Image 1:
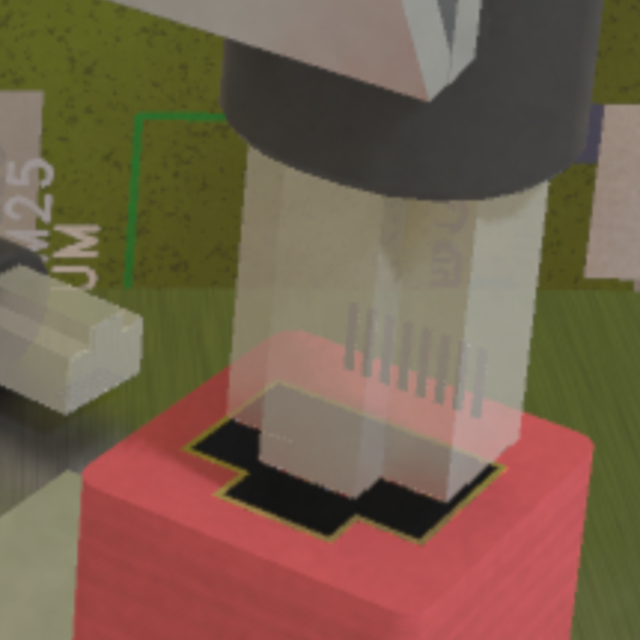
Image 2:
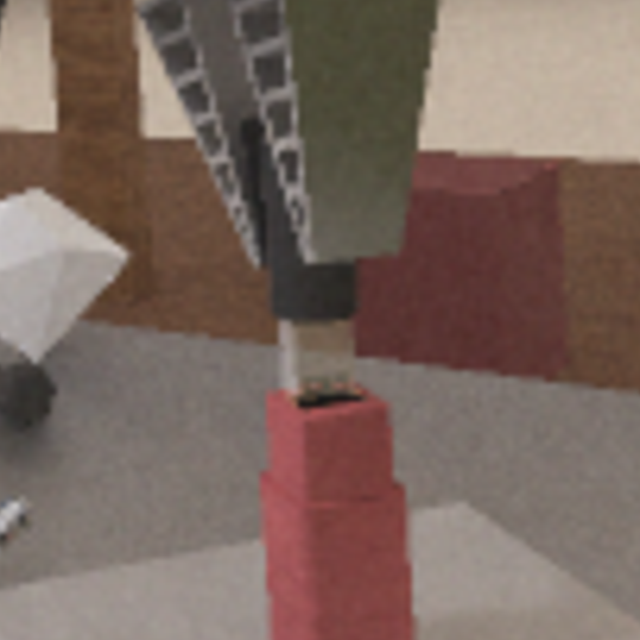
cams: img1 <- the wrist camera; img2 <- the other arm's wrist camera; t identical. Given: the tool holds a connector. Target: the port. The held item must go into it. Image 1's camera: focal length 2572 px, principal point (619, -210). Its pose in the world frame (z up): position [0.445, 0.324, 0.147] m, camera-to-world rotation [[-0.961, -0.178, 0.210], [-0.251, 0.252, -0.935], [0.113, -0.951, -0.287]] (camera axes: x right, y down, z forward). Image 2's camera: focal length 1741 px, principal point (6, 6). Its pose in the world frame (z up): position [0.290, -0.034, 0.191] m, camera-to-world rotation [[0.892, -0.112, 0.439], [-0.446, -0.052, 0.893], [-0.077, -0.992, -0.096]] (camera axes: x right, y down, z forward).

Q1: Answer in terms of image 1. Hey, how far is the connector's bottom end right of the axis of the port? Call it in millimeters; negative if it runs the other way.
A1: +1.1
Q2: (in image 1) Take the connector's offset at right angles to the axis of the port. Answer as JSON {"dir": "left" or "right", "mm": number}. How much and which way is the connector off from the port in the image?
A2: {"dir": "right", "mm": 1.1}
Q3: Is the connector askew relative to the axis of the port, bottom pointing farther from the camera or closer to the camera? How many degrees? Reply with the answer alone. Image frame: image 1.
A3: closer, 1°
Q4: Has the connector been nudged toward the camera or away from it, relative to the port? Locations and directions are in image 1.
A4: Toward it
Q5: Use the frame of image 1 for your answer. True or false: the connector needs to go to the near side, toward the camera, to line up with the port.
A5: False
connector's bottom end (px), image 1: (372, 431)
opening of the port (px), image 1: (345, 458)
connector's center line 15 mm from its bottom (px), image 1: (402, 128)
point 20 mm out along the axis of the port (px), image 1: (383, 57)
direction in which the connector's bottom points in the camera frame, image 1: [-0.11, 0.96, 0.27]
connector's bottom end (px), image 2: (319, 390)
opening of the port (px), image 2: (326, 399)
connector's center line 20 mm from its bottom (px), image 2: (313, 286)
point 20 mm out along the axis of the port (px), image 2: (320, 295)
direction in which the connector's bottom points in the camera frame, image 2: [0.07, 0.99, 0.11]
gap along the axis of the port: 1.9 mm
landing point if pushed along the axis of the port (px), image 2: (319, 400)
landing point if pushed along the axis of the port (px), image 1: (369, 469)
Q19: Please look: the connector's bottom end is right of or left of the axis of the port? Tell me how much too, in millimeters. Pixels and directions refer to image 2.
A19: left, 1.3 mm
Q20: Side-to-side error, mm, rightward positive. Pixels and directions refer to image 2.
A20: -1.3 mm
